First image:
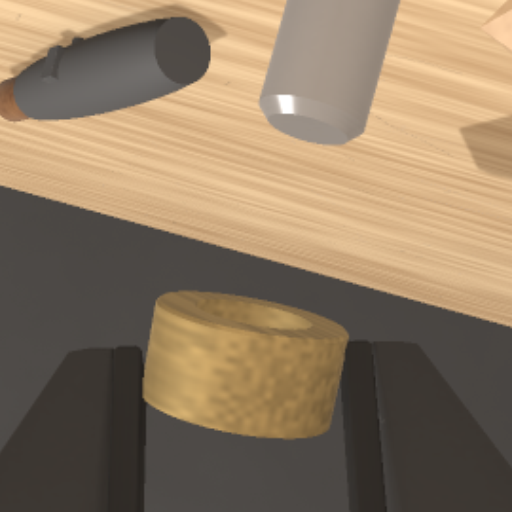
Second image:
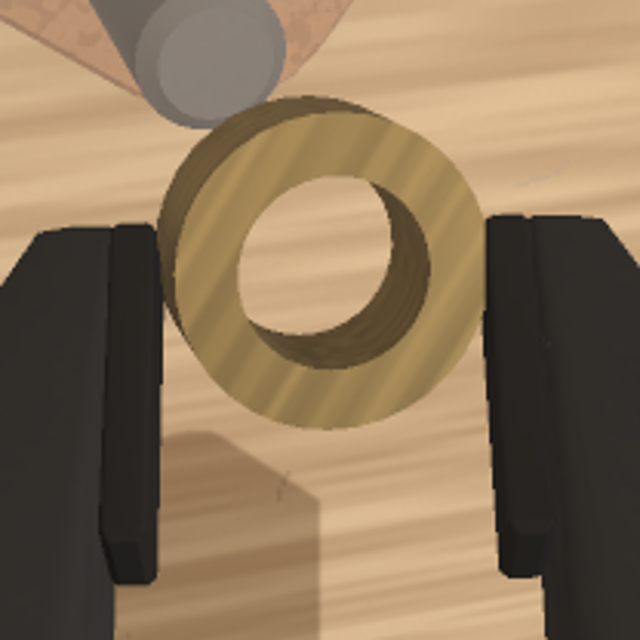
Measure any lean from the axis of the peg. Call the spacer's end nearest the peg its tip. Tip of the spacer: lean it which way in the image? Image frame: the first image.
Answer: Right

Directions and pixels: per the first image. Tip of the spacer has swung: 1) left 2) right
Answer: 1

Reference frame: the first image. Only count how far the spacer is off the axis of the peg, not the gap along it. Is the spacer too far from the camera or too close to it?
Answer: Too close to the camera, by 3.7 mm.

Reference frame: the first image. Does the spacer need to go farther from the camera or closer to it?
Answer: Farther from the camera, by 3.7 mm.

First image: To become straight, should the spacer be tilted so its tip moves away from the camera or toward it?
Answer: It should be tilted so its tip moves away from the camera.

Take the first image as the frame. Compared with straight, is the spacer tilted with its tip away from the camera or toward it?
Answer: It's tilted with its tip toward the camera.

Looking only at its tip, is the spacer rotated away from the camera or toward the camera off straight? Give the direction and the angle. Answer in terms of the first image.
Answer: Toward the camera, 17°
